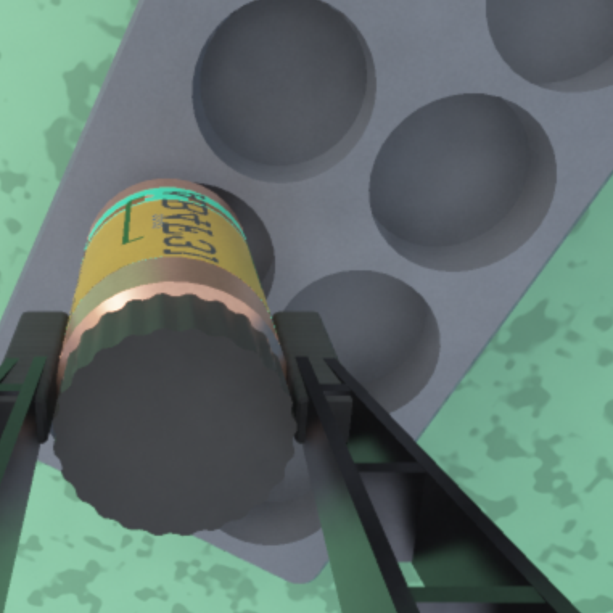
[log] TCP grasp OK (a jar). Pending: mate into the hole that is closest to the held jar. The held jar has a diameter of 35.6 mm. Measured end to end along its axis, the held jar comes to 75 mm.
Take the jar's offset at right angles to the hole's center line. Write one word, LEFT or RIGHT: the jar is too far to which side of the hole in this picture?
LEFT

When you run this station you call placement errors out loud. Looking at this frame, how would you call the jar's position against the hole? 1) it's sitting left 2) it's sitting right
1

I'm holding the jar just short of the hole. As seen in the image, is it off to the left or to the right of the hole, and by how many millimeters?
To the left, 6.1 mm

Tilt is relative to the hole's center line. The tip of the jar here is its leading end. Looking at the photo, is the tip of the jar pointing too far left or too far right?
It's pointing too far left.

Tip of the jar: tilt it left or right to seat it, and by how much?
Right by 8.5°

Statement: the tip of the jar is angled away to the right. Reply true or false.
false

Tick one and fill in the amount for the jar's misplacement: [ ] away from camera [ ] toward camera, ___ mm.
Toward camera, 1.5 mm
